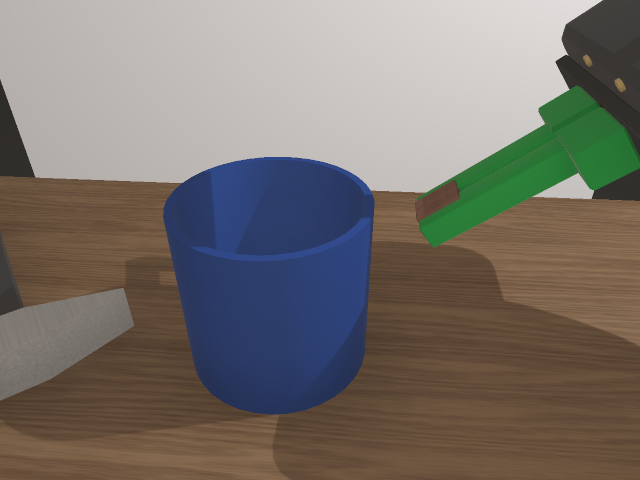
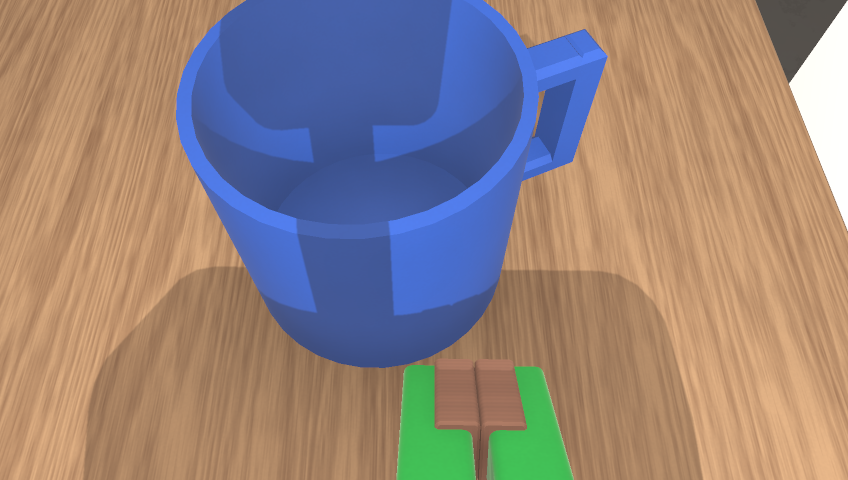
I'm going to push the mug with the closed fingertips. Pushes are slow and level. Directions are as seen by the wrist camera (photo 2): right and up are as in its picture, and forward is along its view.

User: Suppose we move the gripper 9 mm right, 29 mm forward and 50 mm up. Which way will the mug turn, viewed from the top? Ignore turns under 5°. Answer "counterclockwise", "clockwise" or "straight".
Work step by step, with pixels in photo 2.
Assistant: The push goes from [472, 389] to [497, 173].
In photo 2, it goes mostly up.
The center of mass is at [390, 189]. Projected to the push's height, it's at [385, 137].
The push's line passes right of the center of mass.
Pushing up, right of the center of mass, turns it counterclockwise.
Answer: counterclockwise
